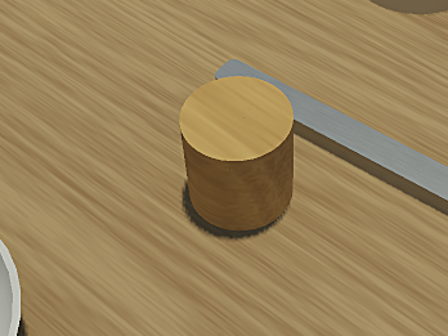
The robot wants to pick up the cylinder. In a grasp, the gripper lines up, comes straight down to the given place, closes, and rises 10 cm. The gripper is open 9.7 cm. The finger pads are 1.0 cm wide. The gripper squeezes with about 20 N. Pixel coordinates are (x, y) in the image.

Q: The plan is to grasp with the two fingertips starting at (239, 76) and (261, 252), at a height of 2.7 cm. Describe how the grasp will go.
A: It's held firmly, and lifts cleanly.
